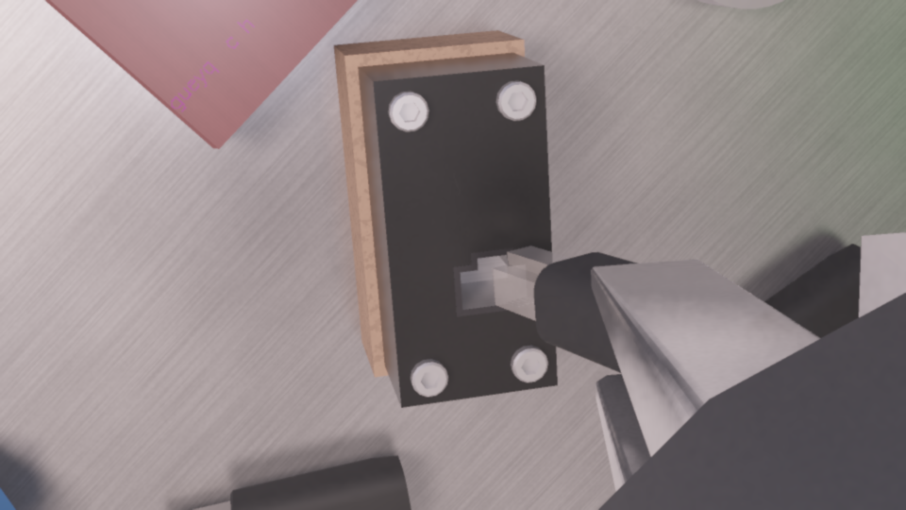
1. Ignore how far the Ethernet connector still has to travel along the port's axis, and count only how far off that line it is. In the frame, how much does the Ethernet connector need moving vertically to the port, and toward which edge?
3 mm, toward the bottom edge
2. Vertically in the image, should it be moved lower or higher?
Lower
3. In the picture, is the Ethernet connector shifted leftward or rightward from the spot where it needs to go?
It's shifted rightward.
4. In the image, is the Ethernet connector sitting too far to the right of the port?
Yes
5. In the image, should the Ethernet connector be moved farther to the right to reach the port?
No
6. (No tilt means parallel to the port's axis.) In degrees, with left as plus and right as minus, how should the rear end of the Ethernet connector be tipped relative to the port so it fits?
+20°
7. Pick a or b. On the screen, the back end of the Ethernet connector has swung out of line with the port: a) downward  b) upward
b
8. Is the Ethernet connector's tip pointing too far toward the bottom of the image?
Yes
